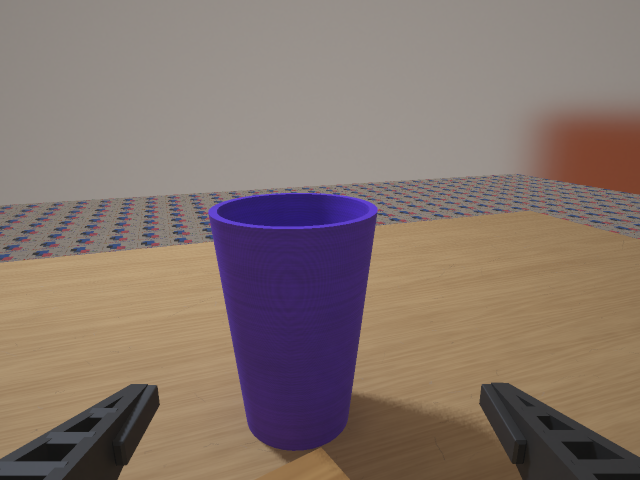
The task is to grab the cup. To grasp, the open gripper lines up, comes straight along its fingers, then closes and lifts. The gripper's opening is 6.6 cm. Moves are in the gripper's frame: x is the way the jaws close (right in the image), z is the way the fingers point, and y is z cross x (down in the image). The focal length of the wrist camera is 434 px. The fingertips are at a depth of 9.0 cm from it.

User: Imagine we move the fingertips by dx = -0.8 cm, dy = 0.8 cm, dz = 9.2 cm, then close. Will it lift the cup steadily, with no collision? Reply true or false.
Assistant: false
